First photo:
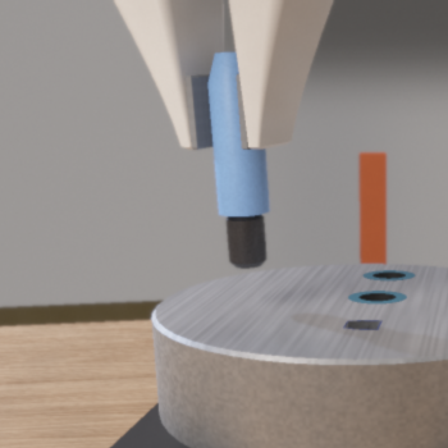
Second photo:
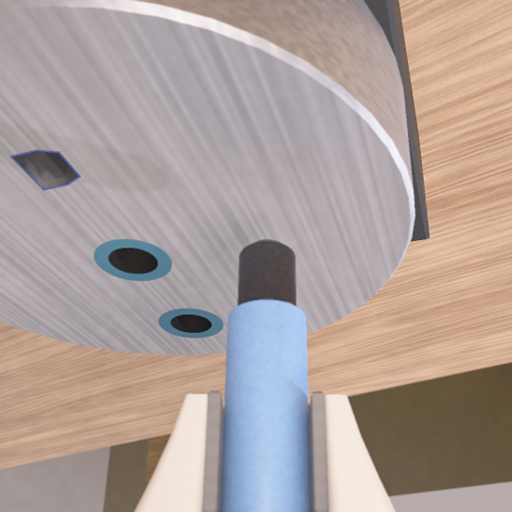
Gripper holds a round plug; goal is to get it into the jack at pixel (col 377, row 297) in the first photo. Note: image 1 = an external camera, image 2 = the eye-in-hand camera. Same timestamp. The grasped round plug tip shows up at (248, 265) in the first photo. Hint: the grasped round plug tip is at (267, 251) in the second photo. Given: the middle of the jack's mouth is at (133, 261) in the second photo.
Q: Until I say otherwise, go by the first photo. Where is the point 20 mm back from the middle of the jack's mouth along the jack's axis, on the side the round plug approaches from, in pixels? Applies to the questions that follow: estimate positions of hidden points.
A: (377, 223)
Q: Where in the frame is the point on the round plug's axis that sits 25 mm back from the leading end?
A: (241, 168)
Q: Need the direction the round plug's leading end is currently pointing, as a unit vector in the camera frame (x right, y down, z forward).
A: [0.04, 0.95, 0.31]
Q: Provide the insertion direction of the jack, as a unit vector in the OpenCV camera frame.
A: [0.02, 0.96, 0.28]
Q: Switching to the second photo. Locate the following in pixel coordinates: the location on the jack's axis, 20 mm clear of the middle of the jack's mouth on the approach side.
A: (123, 347)
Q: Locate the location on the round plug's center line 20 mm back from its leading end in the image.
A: (266, 352)
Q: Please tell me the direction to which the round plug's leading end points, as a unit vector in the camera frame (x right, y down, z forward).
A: [0.00, -0.89, 0.45]
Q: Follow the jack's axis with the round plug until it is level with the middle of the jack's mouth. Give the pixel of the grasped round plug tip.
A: (268, 204)
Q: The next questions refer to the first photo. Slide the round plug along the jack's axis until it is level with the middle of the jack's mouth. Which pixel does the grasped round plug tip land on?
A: (250, 303)
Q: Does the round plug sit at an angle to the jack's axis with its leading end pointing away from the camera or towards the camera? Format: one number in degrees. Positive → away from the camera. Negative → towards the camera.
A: 2
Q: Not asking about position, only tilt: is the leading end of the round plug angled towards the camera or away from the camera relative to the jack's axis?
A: away
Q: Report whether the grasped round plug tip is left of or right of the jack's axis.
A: left
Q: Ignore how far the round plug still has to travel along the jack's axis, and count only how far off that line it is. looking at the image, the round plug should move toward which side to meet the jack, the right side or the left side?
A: the right side
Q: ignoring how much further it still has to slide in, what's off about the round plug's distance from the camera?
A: it's too close
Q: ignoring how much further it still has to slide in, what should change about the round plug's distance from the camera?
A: make it farther
